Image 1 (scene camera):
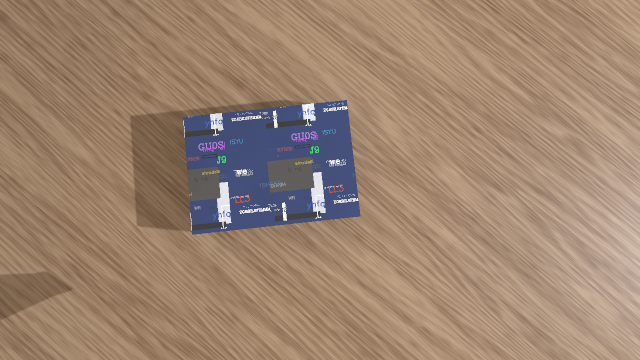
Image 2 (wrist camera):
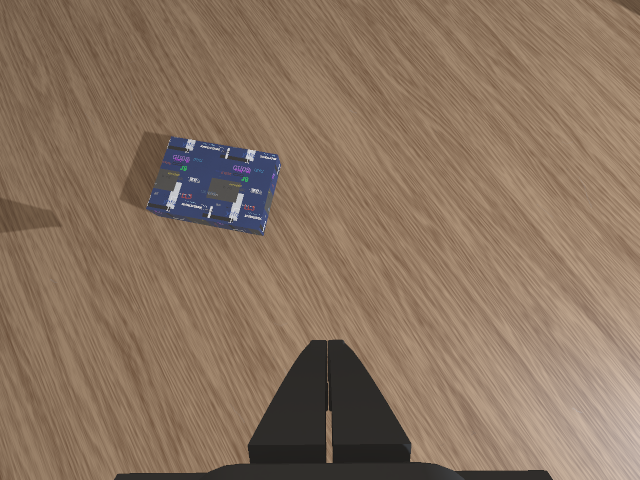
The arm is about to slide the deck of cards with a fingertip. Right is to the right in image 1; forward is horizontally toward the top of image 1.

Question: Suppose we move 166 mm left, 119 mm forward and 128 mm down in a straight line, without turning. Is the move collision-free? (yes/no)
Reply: no
